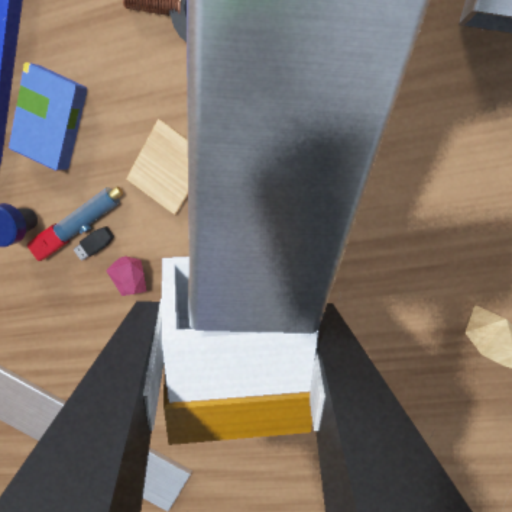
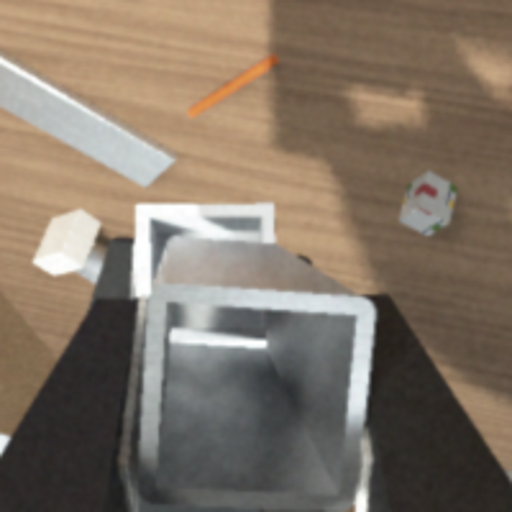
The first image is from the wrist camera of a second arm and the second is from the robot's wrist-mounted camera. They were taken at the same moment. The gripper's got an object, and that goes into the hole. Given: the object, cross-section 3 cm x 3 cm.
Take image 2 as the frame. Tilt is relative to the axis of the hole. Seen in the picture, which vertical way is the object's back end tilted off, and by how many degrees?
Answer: Down, 15°
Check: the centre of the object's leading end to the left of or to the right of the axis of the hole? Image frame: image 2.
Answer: right
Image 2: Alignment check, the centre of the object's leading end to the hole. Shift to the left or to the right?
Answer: left
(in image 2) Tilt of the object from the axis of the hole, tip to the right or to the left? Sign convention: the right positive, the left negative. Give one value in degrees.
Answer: -3
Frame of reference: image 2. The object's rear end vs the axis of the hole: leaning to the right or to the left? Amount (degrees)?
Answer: right, 3°
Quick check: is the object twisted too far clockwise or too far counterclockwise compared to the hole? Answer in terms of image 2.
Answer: clockwise
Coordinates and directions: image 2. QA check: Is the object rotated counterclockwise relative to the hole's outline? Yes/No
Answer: No
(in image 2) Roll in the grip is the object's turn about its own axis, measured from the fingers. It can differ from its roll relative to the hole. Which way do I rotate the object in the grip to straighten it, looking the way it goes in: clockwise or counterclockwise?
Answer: counterclockwise
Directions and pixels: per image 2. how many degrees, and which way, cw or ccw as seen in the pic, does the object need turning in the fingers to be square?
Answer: 5° ccw
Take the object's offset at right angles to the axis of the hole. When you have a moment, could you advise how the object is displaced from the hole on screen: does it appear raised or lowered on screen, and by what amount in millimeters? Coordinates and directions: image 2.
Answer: Lowered, 8 mm
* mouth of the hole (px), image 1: (233, 290)
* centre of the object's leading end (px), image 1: (252, 283)
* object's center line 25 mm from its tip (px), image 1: (264, 200)
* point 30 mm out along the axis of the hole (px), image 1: (232, 180)
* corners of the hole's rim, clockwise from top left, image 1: (174, 263), (279, 258), (301, 322), (175, 330)
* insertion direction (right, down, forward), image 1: [-0.02, 0.77, 0.63]
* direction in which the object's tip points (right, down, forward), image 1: [-0.09, 0.58, 0.81]
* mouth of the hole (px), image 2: (206, 272)
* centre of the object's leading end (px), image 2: (221, 297)
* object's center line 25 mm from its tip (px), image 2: (225, 310)
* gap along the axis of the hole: 7 mm
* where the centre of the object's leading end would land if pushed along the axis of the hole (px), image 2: (221, 300)
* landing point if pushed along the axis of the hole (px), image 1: (251, 307)
